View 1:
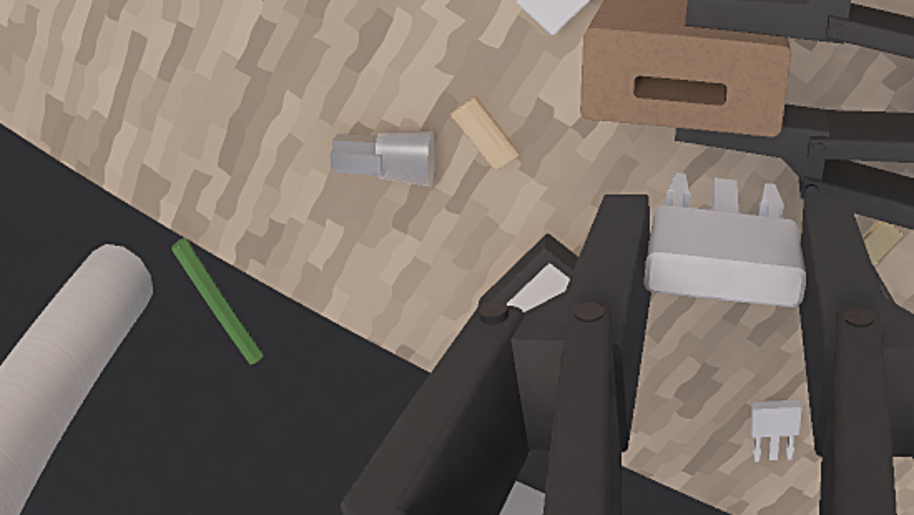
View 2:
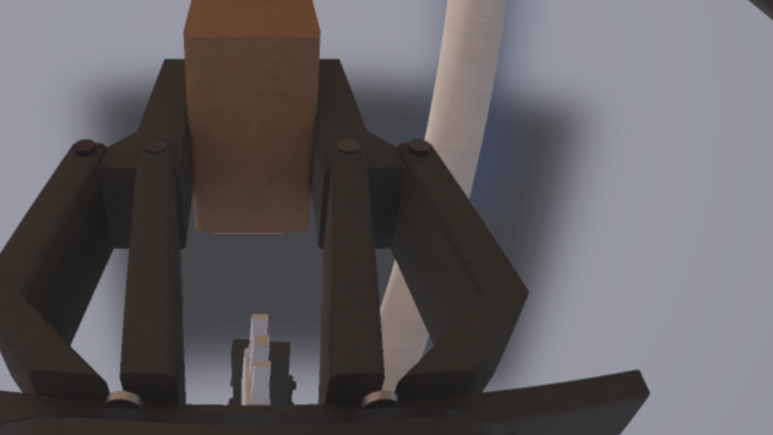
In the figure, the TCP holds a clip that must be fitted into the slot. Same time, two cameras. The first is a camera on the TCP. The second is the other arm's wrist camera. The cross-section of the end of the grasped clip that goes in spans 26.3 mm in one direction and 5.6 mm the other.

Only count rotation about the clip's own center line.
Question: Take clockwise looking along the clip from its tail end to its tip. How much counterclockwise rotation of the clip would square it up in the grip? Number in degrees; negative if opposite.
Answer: 6
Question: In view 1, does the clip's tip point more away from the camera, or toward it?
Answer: Away
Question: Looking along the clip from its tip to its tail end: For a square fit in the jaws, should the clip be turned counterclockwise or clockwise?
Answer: Clockwise
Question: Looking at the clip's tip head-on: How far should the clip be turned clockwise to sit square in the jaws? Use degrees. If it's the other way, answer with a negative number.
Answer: 6
